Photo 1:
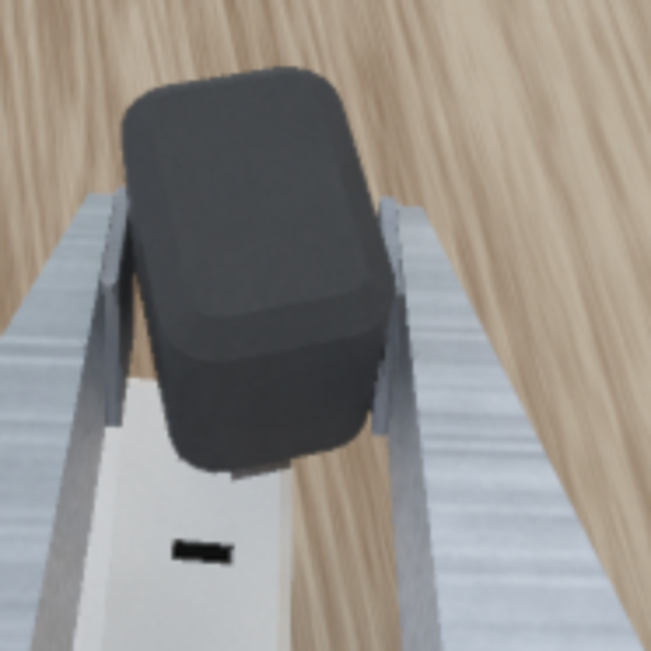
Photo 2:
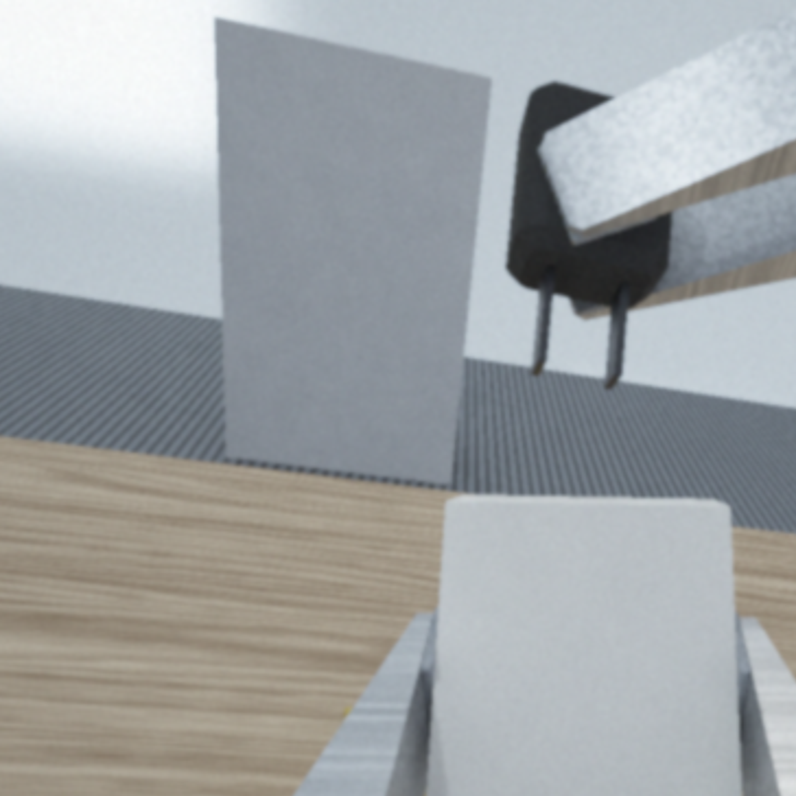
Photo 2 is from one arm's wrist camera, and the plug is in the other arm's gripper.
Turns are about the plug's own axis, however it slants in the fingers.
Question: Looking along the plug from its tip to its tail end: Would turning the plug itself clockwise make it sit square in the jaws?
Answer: No
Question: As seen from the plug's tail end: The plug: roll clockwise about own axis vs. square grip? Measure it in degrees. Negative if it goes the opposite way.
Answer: -14
